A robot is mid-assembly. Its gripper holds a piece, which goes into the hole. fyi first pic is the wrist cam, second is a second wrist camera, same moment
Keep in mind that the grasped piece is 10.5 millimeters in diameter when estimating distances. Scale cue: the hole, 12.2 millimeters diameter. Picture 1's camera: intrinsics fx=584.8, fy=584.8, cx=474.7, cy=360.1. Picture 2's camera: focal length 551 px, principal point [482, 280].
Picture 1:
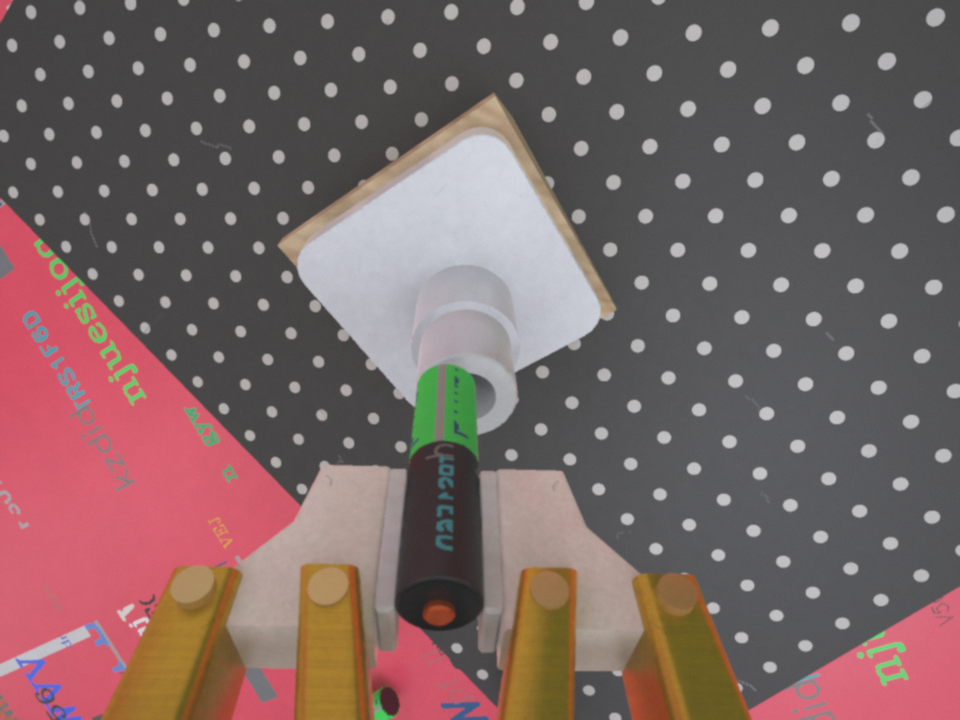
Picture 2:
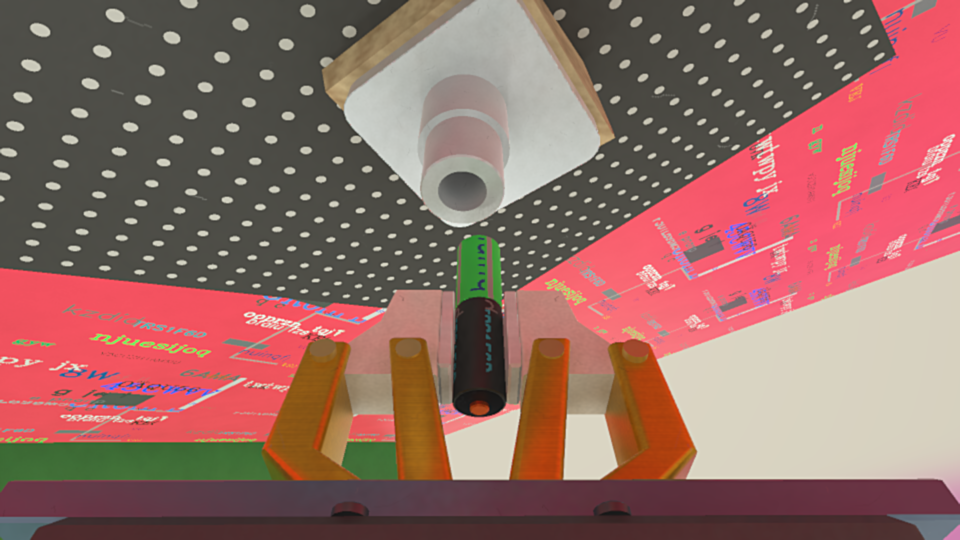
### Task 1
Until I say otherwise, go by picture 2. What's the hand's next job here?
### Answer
Shift the piece 4.2 mm left and 9.9 mm toward the camera. Then guide it straight in.
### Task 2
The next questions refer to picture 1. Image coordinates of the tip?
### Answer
[446, 387]
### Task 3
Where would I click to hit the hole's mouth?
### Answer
[466, 397]
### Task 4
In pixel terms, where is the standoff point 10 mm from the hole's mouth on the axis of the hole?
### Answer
[466, 429]
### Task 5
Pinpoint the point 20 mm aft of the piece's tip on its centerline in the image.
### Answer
[443, 464]
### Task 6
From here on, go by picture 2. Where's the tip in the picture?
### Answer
[478, 250]
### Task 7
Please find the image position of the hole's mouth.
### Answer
[462, 191]
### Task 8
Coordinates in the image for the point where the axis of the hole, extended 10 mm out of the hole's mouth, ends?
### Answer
[461, 217]
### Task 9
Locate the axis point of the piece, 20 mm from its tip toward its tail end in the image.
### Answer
[479, 310]
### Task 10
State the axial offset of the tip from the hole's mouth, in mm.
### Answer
10.4
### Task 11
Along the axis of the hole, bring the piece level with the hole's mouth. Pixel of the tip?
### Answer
[478, 223]
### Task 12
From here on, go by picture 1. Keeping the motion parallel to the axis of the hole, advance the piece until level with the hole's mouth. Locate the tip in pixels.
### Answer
[447, 355]
